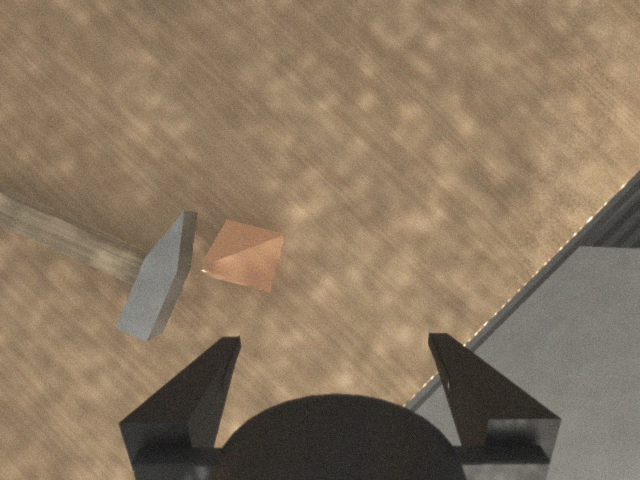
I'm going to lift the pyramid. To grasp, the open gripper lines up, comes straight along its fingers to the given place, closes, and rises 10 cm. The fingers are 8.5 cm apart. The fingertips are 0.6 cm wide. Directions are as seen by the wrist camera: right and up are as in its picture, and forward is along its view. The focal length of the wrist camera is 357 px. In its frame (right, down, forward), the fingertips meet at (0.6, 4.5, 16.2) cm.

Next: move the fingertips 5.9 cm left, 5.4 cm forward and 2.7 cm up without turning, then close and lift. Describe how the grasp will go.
It's held firmly, and lifts cleanly.

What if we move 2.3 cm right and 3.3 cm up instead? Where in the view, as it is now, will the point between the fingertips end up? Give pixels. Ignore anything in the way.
(384, 266)

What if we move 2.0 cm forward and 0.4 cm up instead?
(332, 320)
